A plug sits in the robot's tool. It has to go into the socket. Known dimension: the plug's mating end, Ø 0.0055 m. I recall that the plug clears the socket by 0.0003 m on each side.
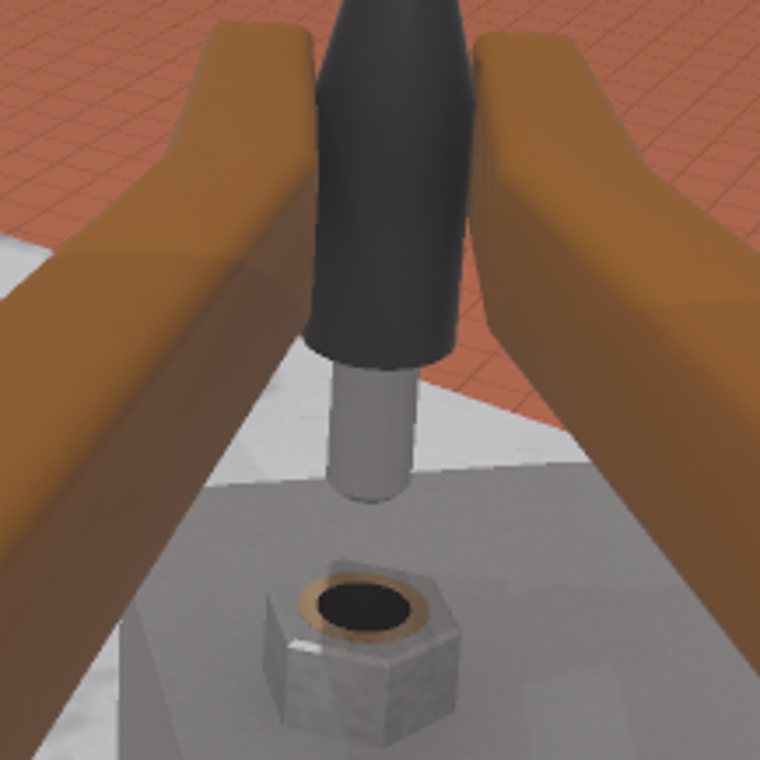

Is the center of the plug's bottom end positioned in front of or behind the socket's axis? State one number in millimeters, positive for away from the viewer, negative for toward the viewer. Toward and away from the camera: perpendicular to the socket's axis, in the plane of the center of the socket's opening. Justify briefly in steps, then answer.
Lower end at [368, 488], socket at [363, 607]
Gap along the axis ≈ 8.4 mm
Pushed straight in, it lands at [360, 600]
Its miss has a component of 6.6 px away from the viewer
Scale that way ≈ 8.12 px/mm
Offset = 6.6 / 8.12 = 0.8 mm
Answer: 0.8
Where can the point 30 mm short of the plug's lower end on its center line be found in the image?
[397, 48]
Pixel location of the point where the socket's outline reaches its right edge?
[410, 610]
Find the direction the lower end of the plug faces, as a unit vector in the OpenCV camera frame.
[-0.03, 0.91, 0.41]
